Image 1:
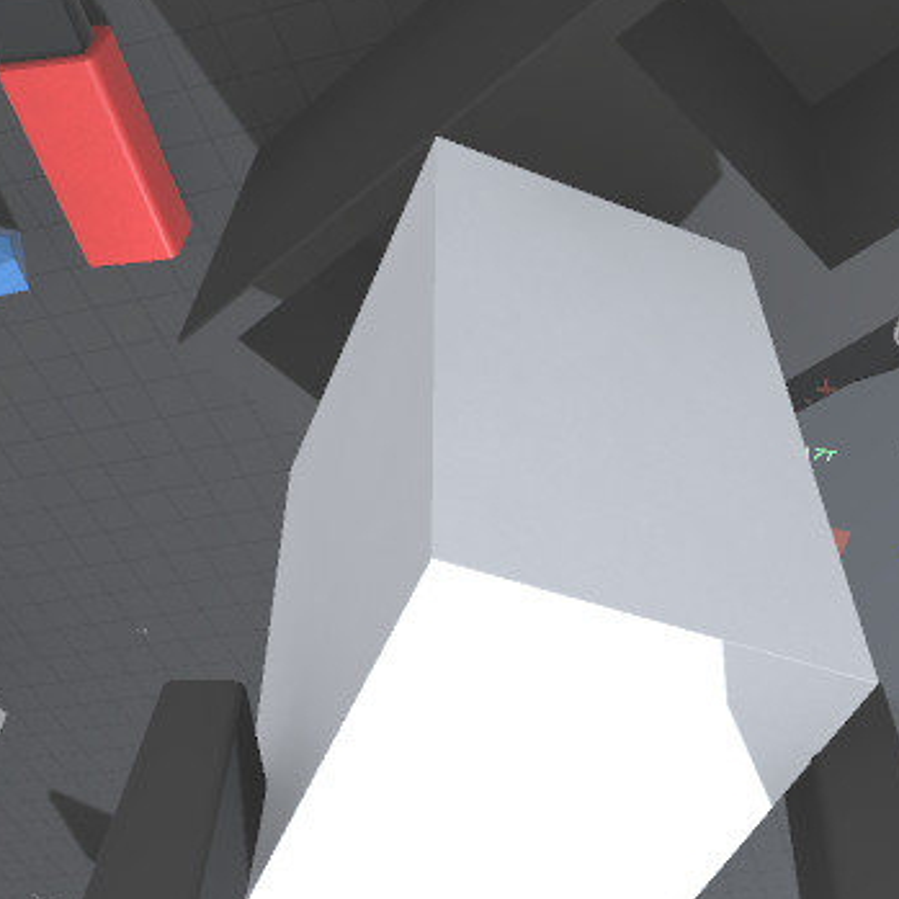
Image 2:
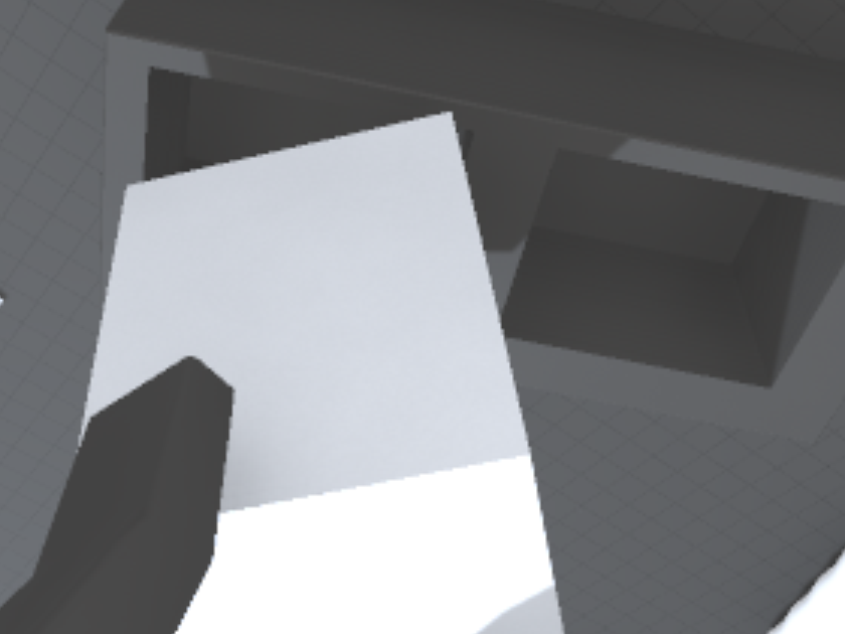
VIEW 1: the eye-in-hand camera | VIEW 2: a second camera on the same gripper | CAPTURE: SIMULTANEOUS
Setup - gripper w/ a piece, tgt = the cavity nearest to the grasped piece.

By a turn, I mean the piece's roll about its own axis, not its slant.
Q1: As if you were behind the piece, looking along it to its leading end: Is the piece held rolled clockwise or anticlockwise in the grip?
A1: Clockwise
